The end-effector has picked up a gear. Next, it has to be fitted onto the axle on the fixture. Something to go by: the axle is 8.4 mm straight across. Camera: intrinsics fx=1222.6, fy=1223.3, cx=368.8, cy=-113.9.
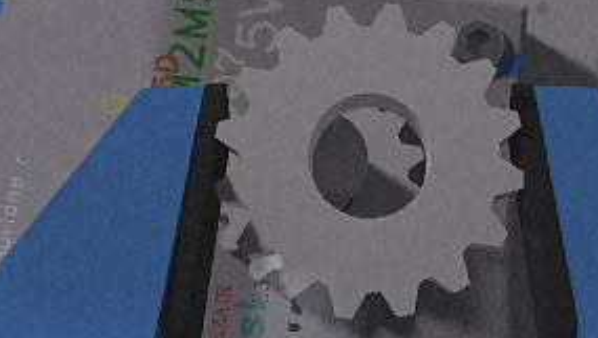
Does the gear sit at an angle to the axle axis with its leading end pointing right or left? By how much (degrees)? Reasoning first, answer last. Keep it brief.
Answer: Leading end at (369, 164)
10 mm back along its center line: (369, 150)
If it were straight, that would be at (378, 151)
The difference has a component of 9.3 px left
At about 14.26 px/mm, that's 9.3 / 14.26 = 0.7 mm
Its top leans asin(0.7 / 10) = 4° that way, so its leading end points right
=> 4° right
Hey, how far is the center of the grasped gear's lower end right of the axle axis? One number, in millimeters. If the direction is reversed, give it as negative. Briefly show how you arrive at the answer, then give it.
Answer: Leading end at (369, 164), axle at (319, 159)
Gap along the axis ≈ 10.8 mm
Pushed straight on, it lands at (361, 176)
Its miss has a component of 41.2 px right
Scale that way ≈ 11.6 px/mm
Offset = 41.2 / 11.6 = 3.6 mm
=> 3.6
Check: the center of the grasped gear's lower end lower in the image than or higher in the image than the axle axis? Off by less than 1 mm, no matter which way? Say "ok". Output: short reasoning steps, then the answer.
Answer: Leading end at (369, 164), axle at (319, 159)
Gap along the axis ≈ 10.8 mm
Pushed straight on, it lands at (361, 176)
Its miss has a component of 17.2 px down in the image
Scale that way ≈ 11.87 px/mm
Offset = 17.2 / 11.87 = 1.4 mm
=> lower
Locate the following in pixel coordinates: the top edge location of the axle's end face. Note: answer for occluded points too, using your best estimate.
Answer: (320, 110)
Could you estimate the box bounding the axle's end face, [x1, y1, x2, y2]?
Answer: [271, 110, 368, 209]
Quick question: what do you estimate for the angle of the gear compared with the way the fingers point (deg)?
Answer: 47
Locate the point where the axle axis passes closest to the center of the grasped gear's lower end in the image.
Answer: (323, 145)
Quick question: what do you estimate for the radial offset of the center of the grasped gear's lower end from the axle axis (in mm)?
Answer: 3.8
